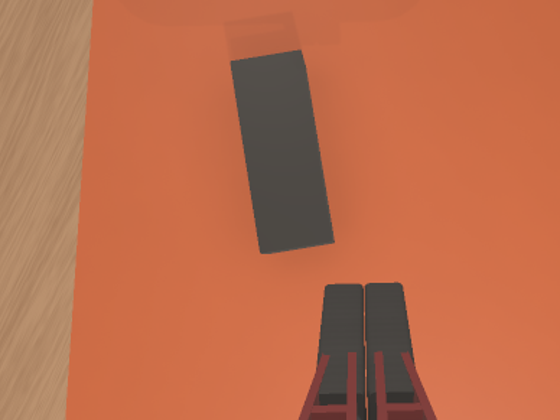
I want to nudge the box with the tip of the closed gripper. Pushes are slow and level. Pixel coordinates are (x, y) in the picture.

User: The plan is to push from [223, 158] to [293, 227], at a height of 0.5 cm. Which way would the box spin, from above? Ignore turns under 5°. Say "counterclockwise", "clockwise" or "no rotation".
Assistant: counterclockwise
